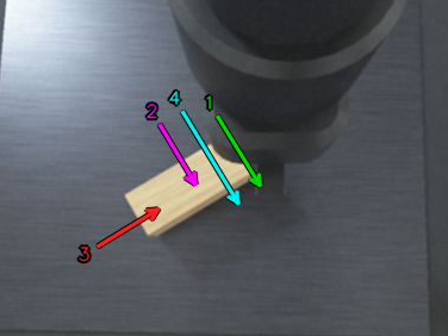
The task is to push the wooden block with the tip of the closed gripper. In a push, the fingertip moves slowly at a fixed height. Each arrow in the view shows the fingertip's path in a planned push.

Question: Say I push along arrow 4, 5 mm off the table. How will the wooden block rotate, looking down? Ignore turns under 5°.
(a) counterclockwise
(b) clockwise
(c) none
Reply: b
